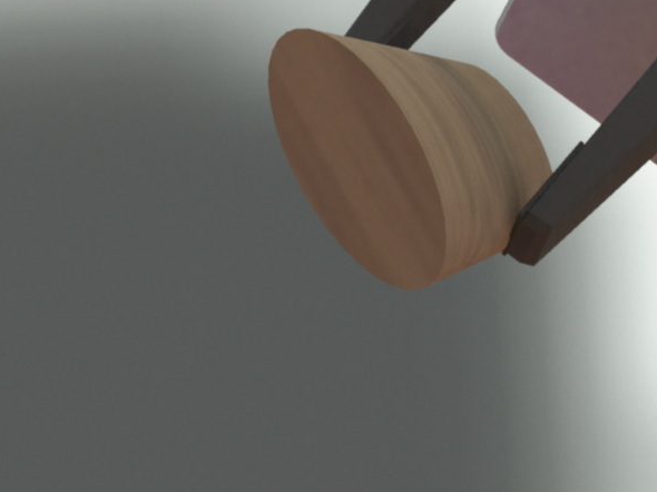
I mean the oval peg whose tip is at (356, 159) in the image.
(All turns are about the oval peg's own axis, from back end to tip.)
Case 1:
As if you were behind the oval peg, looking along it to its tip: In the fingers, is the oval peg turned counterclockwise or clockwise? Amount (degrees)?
Counterclockwise, 25 degrees
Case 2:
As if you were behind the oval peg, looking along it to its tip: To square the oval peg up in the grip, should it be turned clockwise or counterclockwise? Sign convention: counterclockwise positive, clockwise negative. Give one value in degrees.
-25
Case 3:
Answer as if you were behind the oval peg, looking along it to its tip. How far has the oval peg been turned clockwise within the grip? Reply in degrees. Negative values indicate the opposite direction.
-25
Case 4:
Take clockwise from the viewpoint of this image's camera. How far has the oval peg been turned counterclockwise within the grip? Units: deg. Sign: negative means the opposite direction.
-25
